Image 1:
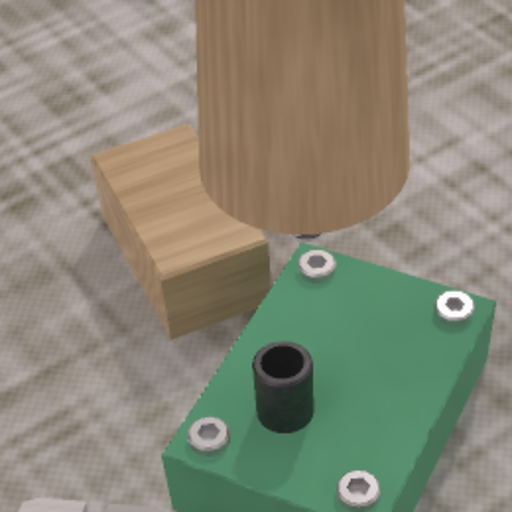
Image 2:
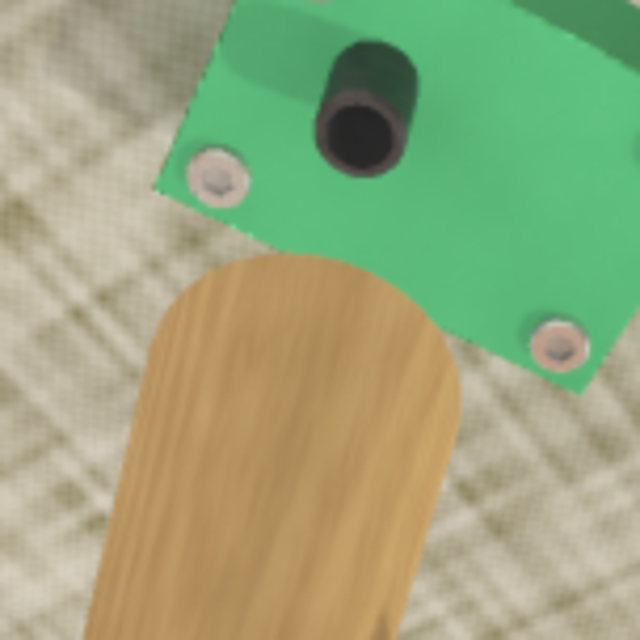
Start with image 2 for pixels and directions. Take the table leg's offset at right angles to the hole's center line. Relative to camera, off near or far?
Far

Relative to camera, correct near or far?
Near

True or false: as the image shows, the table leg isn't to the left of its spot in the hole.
True
